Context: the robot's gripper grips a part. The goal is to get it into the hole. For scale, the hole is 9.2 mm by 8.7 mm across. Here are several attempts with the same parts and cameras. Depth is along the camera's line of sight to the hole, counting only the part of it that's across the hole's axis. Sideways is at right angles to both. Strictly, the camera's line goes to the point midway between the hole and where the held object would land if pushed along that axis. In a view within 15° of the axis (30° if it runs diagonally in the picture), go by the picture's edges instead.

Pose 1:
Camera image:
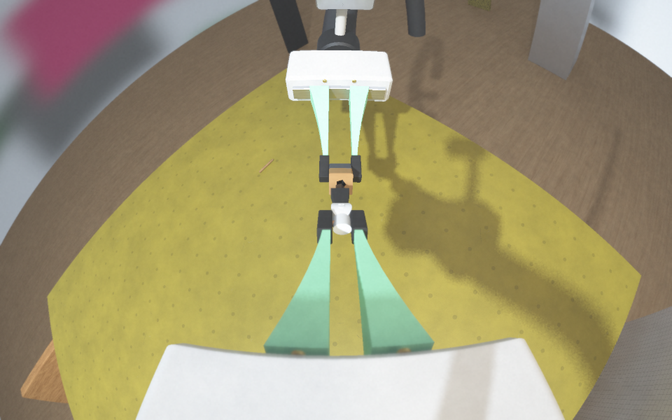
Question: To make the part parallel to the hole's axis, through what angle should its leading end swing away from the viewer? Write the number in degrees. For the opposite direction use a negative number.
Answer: -2
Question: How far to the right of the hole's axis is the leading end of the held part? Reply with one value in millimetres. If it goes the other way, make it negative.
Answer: -1
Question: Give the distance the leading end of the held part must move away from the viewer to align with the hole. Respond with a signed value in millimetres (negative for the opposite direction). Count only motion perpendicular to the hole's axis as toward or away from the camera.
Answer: -1
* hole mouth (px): (340, 184)
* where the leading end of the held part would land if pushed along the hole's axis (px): (339, 185)

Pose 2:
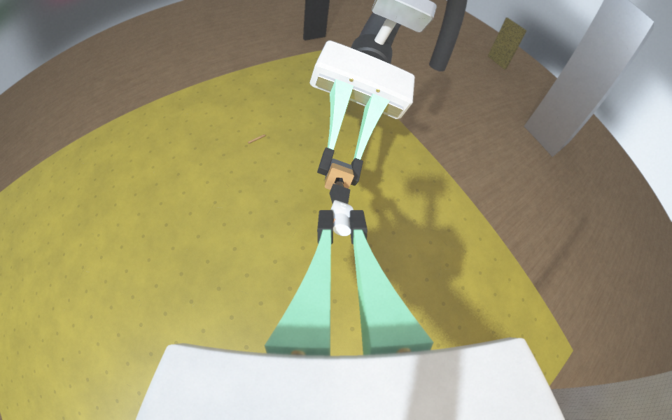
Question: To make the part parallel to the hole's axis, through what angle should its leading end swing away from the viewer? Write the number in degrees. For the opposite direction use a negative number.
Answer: 0
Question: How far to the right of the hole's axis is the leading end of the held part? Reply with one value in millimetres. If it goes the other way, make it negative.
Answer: 0
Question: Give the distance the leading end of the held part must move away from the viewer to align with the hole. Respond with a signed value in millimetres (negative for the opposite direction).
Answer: 0
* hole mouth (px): (339, 181)
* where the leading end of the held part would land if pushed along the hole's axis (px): (339, 181)

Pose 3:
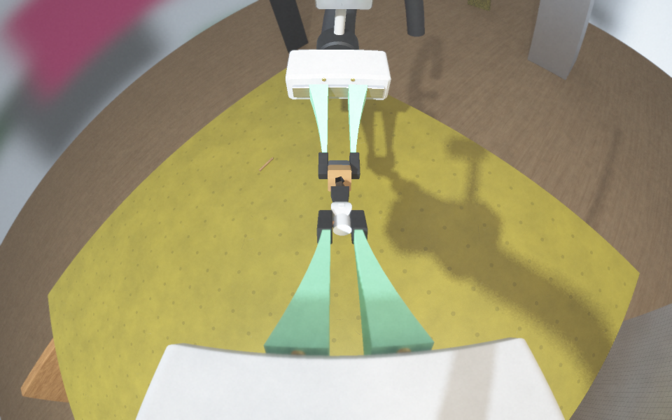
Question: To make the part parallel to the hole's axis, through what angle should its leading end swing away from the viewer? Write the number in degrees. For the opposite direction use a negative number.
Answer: 0
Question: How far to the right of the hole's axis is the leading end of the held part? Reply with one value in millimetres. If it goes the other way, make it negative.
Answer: 0
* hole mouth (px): (339, 180)
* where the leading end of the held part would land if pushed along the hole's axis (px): (339, 180)

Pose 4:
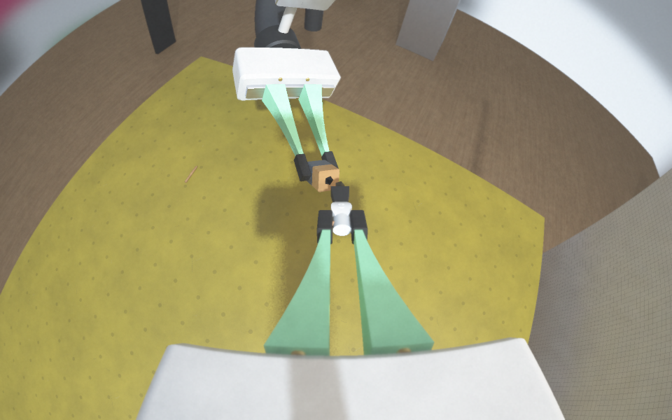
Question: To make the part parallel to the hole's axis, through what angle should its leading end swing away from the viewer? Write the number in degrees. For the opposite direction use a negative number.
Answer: -23
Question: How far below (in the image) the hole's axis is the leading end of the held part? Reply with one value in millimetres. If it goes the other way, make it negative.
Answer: -3
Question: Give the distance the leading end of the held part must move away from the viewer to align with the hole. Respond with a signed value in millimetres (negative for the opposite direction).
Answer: 2
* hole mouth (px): (328, 180)
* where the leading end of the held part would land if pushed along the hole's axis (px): (329, 177)

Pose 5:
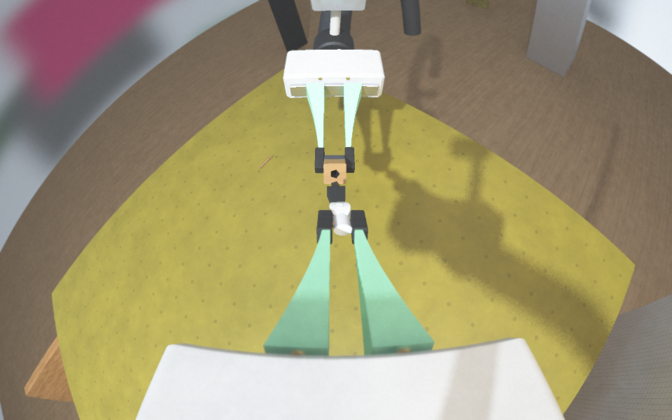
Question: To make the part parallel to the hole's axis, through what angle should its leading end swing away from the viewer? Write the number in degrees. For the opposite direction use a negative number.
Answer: 0
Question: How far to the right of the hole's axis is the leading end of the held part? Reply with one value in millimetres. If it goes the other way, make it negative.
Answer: 0
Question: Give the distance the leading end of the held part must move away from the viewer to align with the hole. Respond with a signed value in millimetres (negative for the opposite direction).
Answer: -1
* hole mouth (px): (334, 173)
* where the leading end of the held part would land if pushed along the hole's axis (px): (335, 175)

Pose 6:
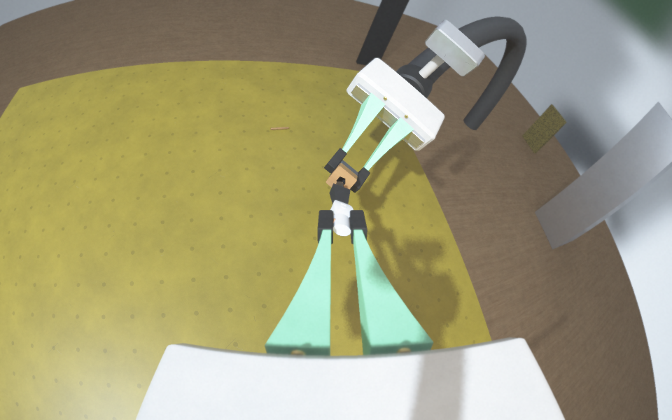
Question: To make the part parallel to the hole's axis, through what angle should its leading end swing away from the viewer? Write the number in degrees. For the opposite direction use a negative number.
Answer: 3
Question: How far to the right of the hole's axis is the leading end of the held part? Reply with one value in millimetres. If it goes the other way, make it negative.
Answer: 0
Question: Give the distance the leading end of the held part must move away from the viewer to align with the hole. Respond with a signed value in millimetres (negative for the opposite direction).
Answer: 0
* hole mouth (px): (341, 181)
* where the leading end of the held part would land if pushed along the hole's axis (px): (341, 181)

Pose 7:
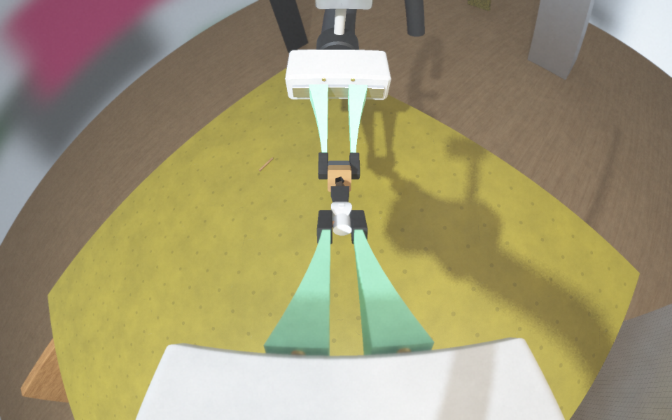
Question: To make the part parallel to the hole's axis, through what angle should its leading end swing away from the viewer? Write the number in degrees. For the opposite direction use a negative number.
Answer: 0
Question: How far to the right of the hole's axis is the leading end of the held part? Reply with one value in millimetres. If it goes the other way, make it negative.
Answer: 0
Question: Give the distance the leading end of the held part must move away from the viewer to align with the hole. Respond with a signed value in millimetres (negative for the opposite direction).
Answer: 0
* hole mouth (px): (339, 181)
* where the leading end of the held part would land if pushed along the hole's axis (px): (339, 181)

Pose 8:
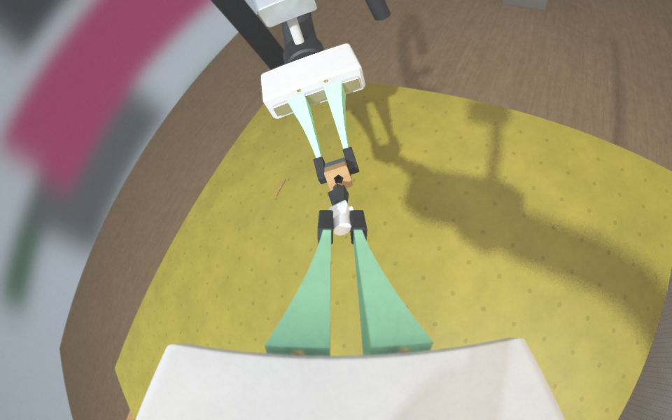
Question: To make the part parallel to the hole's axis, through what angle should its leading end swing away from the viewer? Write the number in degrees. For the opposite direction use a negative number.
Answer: 0
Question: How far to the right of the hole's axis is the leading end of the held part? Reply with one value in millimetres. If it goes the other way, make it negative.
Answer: -2
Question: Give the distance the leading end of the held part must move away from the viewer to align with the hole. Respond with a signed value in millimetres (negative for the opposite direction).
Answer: -4
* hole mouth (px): (338, 179)
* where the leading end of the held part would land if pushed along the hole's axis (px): (337, 183)
